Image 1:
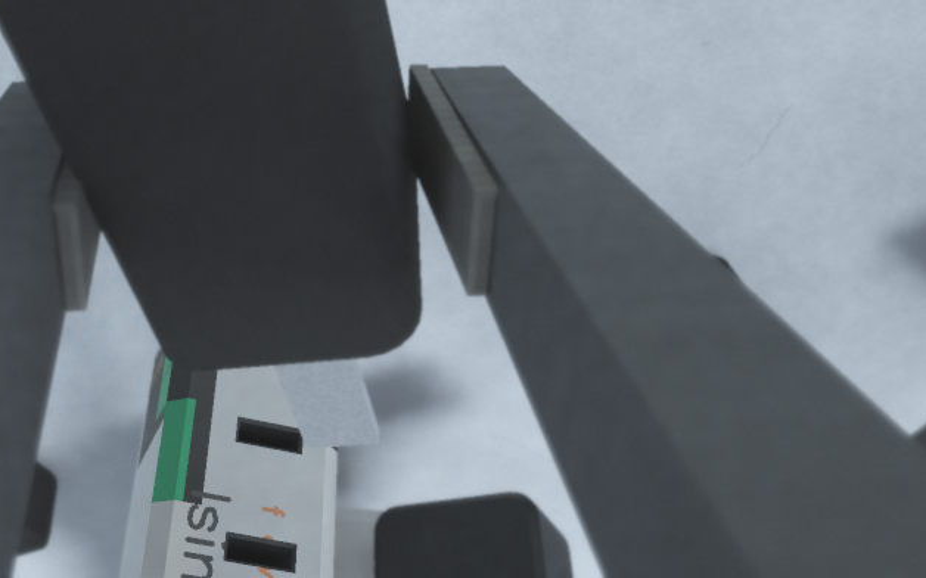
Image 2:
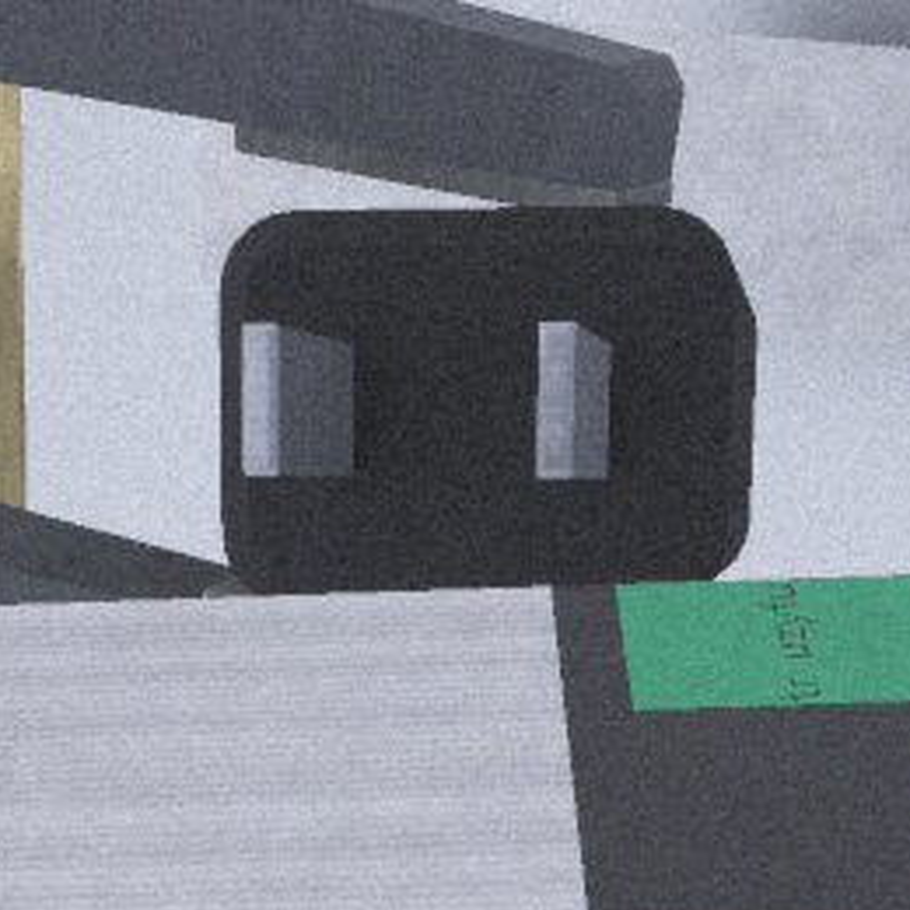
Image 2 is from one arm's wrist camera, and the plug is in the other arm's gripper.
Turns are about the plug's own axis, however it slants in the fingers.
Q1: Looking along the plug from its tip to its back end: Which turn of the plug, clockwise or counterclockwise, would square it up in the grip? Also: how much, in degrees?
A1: 8° clockwise

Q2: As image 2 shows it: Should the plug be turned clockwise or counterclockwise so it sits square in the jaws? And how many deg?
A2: 8° clockwise

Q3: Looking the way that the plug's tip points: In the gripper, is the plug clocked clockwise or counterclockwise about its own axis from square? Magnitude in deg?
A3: 8° clockwise
